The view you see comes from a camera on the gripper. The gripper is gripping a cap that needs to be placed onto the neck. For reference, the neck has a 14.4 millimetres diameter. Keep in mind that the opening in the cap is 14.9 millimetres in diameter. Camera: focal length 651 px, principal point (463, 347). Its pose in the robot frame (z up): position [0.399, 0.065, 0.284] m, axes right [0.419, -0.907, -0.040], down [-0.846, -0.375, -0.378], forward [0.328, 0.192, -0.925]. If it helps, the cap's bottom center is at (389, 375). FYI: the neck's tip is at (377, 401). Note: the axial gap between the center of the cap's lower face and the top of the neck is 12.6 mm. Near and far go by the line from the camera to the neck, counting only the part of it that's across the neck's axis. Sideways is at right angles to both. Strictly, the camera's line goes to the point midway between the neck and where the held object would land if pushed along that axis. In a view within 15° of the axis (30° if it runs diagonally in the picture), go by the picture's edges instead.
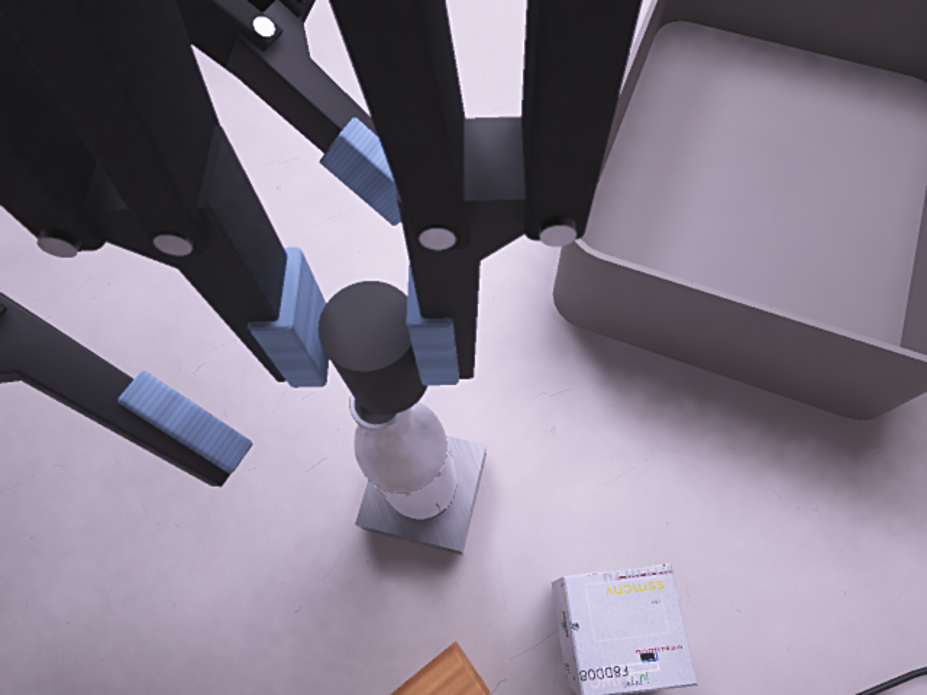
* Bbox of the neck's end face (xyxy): [349, 374, 406, 429]
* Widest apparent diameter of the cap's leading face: 82 px
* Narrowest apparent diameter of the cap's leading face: 76 px
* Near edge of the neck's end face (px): (389, 426)
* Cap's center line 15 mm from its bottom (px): (379, 351)
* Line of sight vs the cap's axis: 22°
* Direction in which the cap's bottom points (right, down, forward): [0.04, 0.38, 0.92]
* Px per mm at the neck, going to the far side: 3.8
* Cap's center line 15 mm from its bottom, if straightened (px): (379, 351)
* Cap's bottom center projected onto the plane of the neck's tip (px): (396, 392)

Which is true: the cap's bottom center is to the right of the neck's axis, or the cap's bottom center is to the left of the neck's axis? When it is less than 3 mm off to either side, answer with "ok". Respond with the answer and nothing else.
Right

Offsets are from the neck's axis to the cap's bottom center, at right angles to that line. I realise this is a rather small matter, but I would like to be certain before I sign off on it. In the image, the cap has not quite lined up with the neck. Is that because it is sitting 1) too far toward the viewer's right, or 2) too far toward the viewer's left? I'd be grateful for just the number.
1

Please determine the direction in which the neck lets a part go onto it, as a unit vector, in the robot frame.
[0.00, 0.00, -1.00]

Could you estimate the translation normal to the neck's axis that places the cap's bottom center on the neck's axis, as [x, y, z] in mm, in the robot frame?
[-4.1, 3.3, 0.0]
